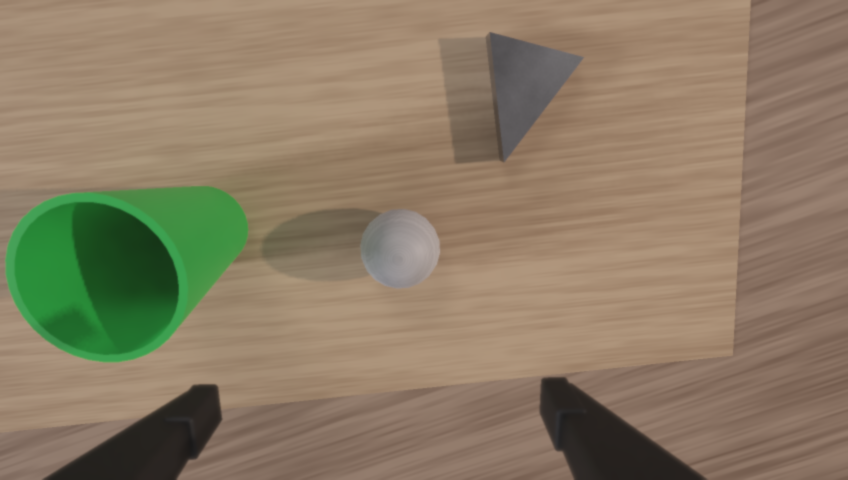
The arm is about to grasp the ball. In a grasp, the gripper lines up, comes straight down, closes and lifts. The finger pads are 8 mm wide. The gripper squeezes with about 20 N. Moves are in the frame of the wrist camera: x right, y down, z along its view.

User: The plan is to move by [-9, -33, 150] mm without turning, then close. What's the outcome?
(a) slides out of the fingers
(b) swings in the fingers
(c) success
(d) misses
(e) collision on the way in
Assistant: c

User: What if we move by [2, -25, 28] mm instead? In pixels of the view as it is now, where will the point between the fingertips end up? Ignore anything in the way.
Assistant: [396, 289]
